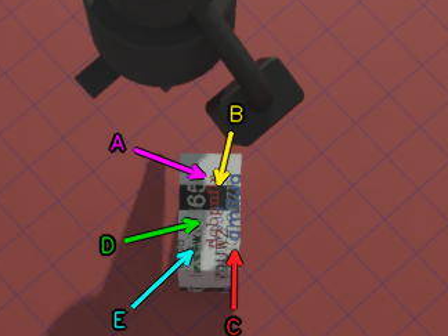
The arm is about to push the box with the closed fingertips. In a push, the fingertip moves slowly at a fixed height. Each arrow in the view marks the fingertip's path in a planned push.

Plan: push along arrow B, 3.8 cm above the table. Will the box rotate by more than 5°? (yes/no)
no
